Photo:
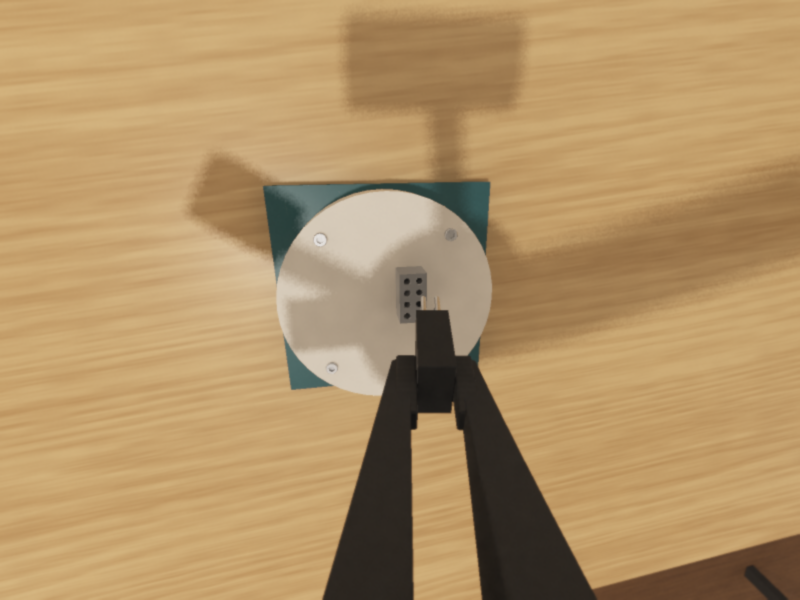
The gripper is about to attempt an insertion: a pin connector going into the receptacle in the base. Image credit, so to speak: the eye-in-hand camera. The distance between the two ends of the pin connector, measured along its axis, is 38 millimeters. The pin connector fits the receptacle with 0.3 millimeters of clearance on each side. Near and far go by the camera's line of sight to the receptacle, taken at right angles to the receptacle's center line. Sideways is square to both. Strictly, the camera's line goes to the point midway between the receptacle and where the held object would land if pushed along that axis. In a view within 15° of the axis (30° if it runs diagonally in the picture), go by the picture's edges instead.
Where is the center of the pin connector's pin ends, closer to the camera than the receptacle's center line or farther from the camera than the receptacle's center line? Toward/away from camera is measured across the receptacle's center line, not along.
farther

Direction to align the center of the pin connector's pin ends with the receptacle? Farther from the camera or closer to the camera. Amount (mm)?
closer, 4 mm

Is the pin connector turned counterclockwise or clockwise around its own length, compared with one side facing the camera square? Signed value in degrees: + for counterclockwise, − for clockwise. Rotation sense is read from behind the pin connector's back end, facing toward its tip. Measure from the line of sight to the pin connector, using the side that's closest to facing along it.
-6

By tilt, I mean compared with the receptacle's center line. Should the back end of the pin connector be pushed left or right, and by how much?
Right, 15°

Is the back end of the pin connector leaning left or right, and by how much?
Left, 15°

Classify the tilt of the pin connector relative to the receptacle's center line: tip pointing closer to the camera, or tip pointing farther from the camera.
closer

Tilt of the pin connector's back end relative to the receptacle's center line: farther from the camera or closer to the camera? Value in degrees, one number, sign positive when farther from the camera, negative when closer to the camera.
10

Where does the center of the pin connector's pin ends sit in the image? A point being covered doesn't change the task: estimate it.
(429, 314)

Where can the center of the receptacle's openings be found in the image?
(413, 298)

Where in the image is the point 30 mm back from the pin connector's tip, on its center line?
(433, 371)

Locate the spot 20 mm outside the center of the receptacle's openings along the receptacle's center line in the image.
(423, 317)

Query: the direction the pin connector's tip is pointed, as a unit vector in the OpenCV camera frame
[0.01, -0.58, 0.82]

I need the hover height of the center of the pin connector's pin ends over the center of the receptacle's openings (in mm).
13 mm

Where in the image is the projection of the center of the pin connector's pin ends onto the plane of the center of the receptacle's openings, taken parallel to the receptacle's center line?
(422, 303)

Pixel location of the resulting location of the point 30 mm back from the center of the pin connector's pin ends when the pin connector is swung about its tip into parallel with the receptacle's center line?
(450, 350)
